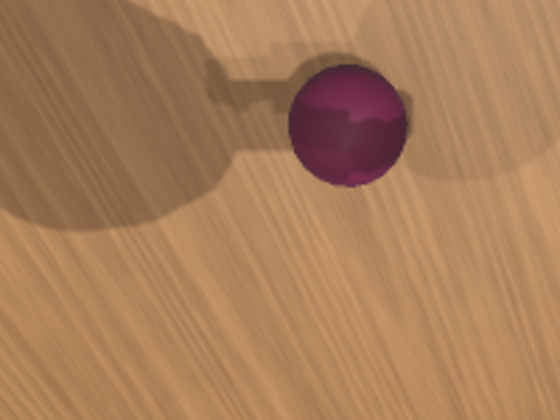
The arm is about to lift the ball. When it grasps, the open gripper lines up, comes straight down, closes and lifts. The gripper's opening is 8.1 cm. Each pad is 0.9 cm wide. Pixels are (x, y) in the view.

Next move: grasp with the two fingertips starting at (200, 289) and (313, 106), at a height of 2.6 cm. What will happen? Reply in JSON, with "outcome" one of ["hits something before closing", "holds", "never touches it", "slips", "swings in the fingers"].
{"outcome": "hits something before closing"}
